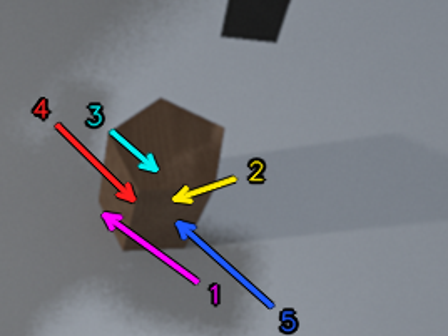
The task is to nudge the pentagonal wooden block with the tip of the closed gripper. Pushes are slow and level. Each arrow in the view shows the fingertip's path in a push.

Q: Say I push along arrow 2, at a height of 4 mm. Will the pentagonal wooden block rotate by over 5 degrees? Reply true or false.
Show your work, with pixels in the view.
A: The push goes from (233, 179) to (175, 199).
In the view, it goes mostly left.
The center of mass is at (157, 182). Projected to the push's height, it's at (150, 207).
The push's line passes through the center of mass.
Pushing left, through the center of mass, slides it with almost no turn.
Answer: false
